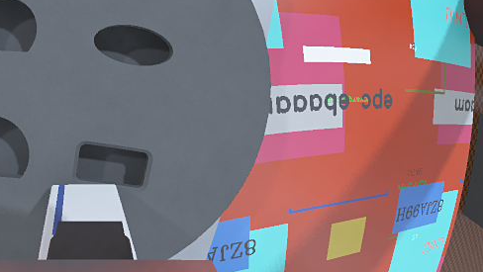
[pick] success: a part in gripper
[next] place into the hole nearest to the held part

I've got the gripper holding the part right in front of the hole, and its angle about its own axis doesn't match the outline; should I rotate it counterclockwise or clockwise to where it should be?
Rotate it 8° clockwise.
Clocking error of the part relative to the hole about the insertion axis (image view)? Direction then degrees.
CCW 8 deg
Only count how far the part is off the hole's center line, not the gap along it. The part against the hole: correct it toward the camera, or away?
toward the camera
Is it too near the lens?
No
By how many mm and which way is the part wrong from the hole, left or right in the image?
10.8 mm left
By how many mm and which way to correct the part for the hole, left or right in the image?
10.8 mm right
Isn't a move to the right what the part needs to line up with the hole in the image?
Yes
